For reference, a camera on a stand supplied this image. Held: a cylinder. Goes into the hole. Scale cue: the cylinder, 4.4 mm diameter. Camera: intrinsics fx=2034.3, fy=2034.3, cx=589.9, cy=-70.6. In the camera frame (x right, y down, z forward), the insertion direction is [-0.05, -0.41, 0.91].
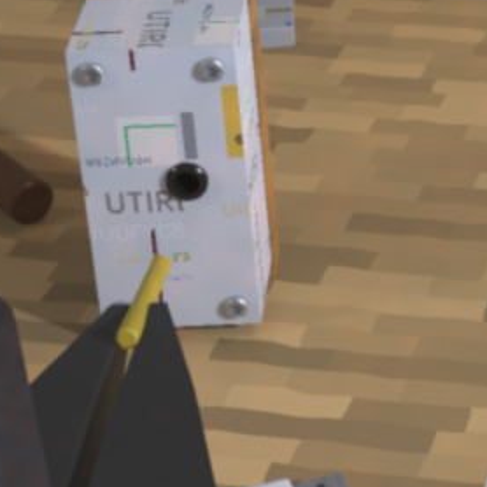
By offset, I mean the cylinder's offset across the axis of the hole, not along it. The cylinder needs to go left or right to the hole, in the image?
Right
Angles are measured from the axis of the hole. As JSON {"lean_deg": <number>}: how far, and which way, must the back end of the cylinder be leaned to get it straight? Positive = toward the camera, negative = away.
{"lean_deg": -17}
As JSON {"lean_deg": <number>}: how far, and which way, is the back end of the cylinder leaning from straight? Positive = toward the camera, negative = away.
{"lean_deg": 17}
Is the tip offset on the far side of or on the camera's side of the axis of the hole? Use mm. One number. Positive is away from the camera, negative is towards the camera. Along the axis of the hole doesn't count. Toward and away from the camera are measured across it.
1.5
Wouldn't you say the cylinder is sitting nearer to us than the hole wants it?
No
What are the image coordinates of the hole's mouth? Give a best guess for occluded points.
(186, 183)
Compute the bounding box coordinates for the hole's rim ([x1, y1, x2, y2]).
[173, 172, 199, 195]
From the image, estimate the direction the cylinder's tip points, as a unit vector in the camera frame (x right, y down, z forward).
[-0.08, -0.12, 0.99]
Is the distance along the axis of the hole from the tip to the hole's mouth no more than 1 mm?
No
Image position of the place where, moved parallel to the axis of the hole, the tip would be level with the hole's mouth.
(180, 188)
